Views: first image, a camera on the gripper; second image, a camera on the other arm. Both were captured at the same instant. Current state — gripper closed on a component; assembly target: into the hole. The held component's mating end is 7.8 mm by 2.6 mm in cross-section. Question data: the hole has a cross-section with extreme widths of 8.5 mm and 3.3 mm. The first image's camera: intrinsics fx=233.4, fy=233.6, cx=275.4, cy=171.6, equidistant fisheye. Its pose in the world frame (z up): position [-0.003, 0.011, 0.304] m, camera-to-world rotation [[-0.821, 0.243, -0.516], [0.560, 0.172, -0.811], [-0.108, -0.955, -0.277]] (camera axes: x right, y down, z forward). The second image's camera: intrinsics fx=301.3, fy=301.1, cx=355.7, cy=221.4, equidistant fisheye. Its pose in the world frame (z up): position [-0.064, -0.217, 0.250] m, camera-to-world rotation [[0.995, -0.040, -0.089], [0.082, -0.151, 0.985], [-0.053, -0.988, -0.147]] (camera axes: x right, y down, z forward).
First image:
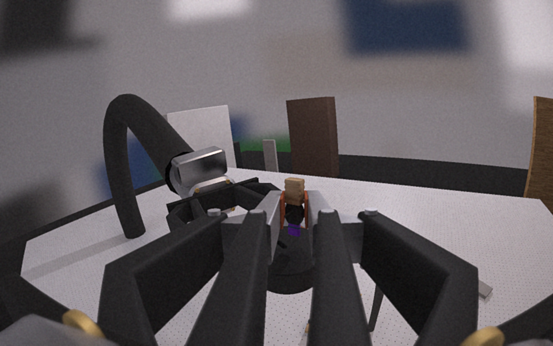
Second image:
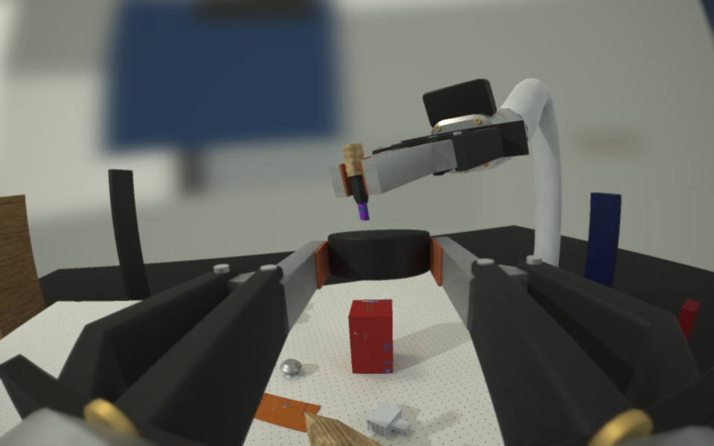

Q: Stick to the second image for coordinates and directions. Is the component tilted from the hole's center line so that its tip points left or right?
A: right

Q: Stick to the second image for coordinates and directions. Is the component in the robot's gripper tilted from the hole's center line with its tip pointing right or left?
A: right

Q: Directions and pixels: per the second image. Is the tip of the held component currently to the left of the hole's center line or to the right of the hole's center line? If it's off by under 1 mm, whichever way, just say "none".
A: left

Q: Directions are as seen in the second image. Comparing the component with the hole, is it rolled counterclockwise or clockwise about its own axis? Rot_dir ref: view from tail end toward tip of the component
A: counterclockwise

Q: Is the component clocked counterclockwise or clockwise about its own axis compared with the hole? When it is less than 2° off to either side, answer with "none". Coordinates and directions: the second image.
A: counterclockwise

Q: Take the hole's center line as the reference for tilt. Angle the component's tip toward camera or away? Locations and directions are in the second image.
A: toward

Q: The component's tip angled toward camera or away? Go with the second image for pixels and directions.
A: away

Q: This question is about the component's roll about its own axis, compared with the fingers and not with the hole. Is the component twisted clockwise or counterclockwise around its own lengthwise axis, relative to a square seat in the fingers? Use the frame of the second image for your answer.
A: clockwise

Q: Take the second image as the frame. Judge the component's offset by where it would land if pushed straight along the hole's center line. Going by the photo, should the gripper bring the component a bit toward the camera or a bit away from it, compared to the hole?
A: A bit toward the camera, 4 mm.

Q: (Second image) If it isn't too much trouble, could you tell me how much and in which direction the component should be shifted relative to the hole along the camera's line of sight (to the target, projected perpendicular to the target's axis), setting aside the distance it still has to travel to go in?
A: 4 mm toward the camera

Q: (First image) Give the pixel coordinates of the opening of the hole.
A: (281, 244)

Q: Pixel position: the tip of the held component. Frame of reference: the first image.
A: (294, 234)

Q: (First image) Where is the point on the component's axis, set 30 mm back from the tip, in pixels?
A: (294, 185)

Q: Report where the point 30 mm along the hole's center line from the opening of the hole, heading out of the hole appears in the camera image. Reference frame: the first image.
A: (279, 200)

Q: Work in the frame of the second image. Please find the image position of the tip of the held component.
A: (364, 219)

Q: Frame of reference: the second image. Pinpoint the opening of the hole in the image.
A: (380, 233)

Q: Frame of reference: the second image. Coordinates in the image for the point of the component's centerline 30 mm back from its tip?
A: (353, 152)

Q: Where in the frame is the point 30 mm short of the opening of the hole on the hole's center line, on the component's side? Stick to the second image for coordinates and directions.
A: (378, 164)

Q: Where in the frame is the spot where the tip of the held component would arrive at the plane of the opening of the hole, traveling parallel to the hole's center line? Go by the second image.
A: (365, 233)

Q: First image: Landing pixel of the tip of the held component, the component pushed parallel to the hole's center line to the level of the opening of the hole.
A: (294, 242)
